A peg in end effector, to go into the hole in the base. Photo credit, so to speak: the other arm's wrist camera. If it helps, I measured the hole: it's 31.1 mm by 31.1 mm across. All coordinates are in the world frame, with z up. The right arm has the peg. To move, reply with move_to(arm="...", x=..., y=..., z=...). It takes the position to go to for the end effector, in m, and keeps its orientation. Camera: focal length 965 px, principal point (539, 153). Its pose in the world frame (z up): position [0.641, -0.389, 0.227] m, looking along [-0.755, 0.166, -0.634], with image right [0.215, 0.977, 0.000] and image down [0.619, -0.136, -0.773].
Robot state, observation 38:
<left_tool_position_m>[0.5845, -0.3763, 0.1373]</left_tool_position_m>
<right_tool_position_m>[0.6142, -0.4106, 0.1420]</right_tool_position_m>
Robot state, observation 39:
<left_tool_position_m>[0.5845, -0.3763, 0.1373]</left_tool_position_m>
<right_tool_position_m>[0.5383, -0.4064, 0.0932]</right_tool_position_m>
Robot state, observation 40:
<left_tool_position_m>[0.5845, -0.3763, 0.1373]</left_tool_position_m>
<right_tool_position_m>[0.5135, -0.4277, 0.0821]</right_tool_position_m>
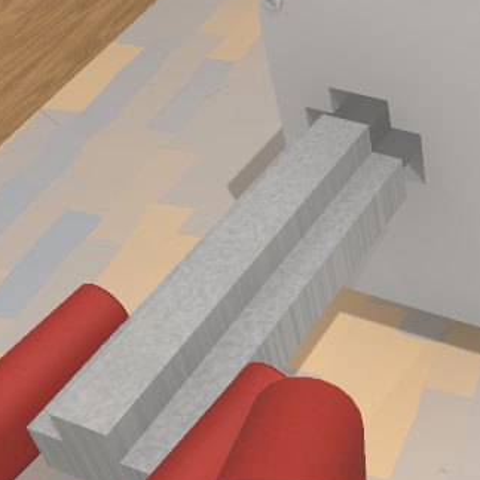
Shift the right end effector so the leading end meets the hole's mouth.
move_to(arm="right", x=0.5060, y=-0.4241, z=0.0816)

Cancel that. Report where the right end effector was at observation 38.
[0.6142, -0.4106, 0.1420]
